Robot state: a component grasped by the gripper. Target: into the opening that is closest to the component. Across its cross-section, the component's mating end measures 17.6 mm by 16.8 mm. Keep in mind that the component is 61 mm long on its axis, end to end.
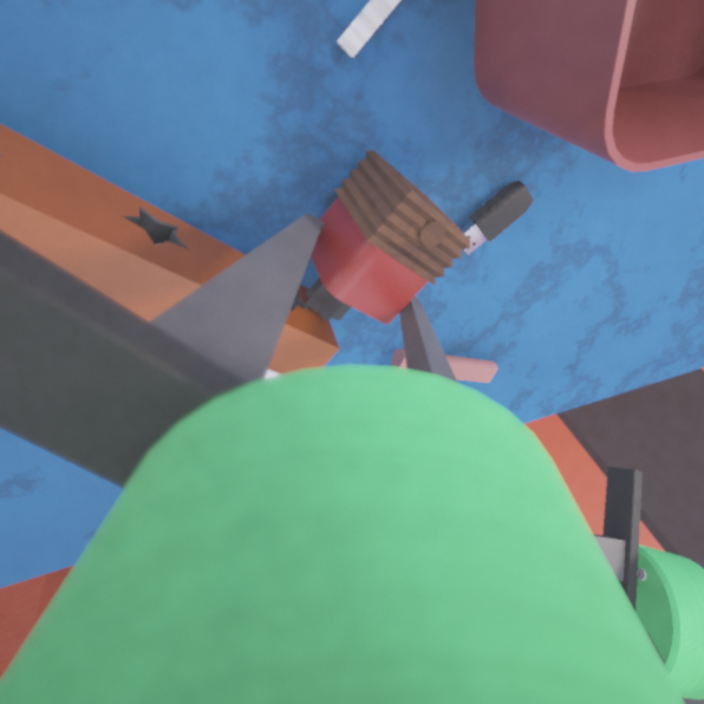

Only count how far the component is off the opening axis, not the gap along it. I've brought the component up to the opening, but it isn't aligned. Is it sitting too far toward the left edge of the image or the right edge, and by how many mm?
The right edge, 13.2 mm
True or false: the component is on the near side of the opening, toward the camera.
False
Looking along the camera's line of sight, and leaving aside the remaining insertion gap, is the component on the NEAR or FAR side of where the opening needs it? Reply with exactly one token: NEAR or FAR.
FAR
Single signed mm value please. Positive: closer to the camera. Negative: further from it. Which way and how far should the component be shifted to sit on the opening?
5.5
